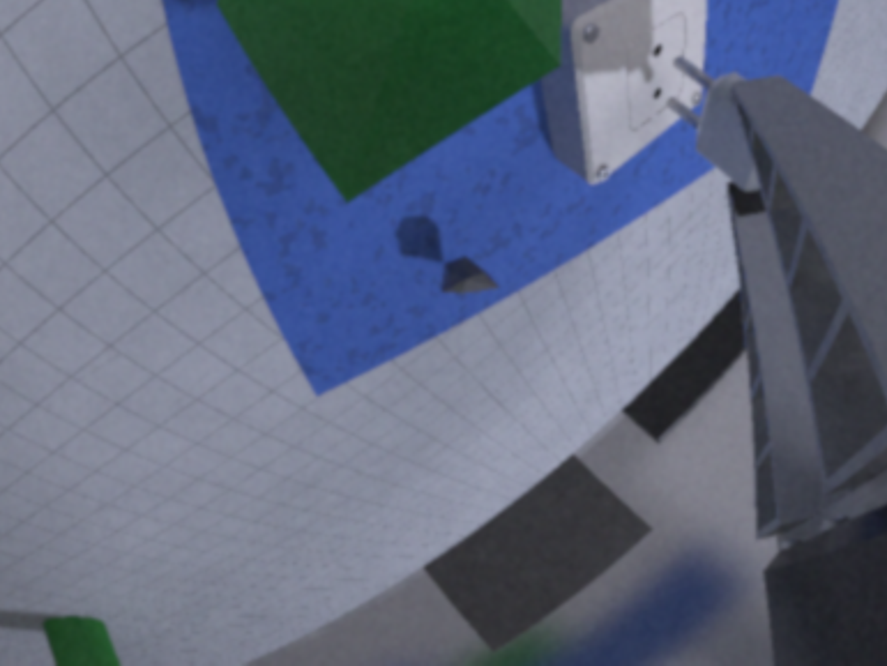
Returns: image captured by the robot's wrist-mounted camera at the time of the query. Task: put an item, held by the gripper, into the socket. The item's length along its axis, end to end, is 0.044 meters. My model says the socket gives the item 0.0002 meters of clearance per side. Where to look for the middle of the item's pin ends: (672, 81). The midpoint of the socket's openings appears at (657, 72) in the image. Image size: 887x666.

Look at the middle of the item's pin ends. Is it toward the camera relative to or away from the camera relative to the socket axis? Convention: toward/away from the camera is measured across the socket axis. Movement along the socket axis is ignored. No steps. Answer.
Toward

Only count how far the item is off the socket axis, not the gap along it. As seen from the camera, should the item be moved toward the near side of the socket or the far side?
far

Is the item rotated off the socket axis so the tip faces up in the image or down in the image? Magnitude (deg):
Up, 8 degrees

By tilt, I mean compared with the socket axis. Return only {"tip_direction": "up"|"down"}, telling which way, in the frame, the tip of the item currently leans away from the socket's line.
{"tip_direction": "up"}

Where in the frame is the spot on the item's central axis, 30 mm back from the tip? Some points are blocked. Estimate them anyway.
(740, 132)

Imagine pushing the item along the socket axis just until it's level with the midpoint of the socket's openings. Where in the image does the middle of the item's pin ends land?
(652, 70)

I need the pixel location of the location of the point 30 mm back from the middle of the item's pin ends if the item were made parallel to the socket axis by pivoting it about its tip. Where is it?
(746, 120)
